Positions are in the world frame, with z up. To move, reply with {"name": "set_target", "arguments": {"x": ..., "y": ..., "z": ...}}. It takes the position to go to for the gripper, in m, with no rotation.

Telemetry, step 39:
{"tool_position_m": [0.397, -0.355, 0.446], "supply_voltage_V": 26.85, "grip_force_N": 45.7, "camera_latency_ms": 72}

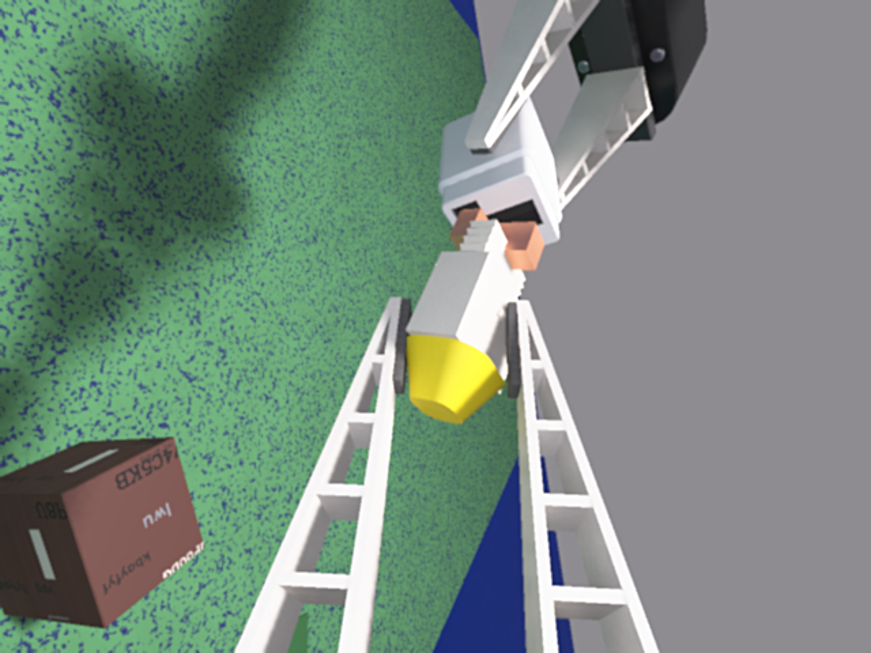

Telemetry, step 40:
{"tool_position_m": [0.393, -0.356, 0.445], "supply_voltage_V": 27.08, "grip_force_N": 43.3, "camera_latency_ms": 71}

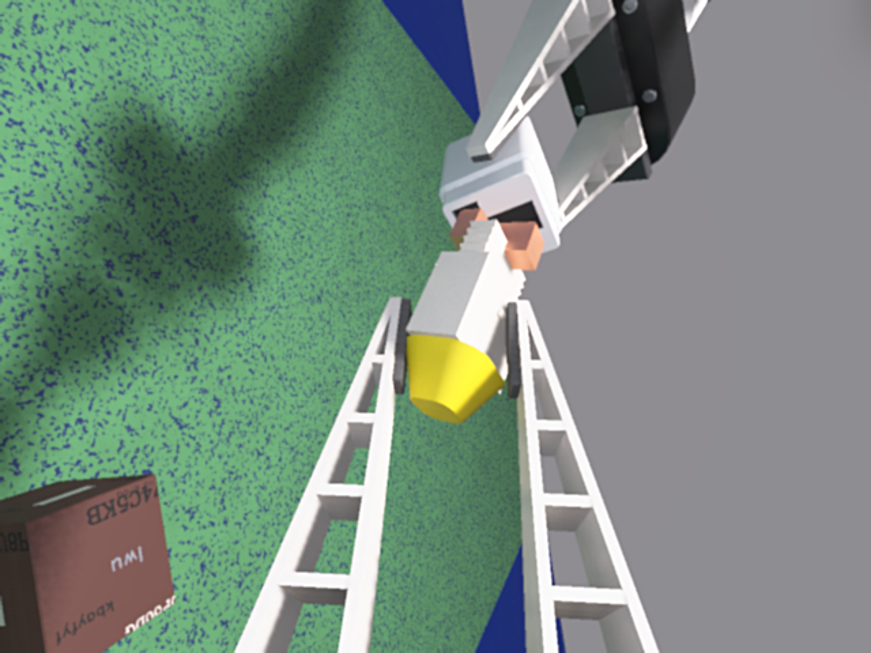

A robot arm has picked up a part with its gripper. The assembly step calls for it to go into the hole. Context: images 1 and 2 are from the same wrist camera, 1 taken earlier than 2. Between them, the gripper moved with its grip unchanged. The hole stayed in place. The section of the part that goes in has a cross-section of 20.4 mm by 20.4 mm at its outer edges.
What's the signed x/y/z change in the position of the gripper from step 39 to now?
[-0.004, -0.001, -0.001]
